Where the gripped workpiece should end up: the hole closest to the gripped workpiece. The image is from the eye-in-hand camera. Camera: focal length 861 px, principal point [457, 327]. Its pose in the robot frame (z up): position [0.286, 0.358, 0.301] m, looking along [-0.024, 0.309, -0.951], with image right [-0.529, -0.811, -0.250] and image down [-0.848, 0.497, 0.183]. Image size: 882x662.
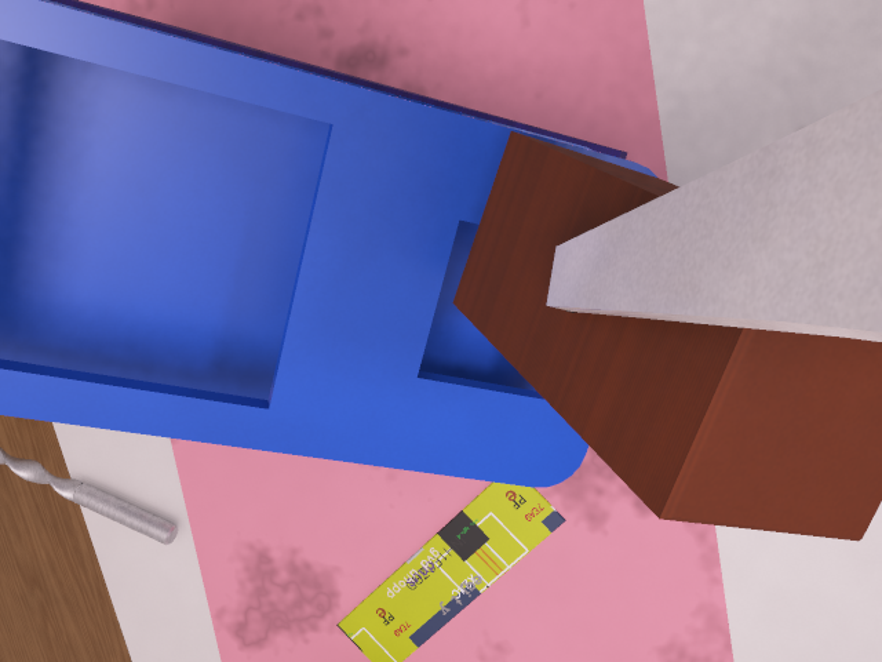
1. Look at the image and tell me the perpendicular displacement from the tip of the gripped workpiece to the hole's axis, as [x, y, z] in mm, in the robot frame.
[-16.8, 17.3, -0.7]

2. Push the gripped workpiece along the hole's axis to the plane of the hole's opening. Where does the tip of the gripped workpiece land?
[535, 226]

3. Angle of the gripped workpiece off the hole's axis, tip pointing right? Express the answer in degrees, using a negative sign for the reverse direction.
-6

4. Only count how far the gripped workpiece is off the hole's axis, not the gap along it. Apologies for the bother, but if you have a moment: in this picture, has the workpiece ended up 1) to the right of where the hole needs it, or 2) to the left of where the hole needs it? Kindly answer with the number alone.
1

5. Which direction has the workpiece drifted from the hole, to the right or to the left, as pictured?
It has drifted to the right.

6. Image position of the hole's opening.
[514, 316]

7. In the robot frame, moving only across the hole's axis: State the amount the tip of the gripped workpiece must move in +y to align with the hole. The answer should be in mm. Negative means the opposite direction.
17.3

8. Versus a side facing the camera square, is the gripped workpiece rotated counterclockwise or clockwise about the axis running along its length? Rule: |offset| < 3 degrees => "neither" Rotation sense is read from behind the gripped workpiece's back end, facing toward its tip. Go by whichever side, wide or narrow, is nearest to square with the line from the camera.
Counterclockwise

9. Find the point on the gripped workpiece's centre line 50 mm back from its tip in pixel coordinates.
[671, 313]

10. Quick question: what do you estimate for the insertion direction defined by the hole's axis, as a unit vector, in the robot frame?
[0.37, 0.32, -0.87]

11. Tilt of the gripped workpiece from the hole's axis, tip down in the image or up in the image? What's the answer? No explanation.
Up

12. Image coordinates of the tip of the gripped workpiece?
[555, 238]

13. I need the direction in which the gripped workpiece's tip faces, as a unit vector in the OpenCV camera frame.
[-0.34, -0.37, 0.87]

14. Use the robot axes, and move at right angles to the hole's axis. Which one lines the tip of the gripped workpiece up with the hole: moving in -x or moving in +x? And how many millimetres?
-x, 16.8 mm

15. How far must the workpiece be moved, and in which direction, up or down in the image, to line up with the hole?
23.6 mm down

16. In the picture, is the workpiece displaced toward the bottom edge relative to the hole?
No

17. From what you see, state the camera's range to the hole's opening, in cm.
22.5 cm

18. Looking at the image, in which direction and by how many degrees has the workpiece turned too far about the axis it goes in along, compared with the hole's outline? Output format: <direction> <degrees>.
clockwise 3

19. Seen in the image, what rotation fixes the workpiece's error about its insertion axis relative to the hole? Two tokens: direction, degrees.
anticlockwise 3
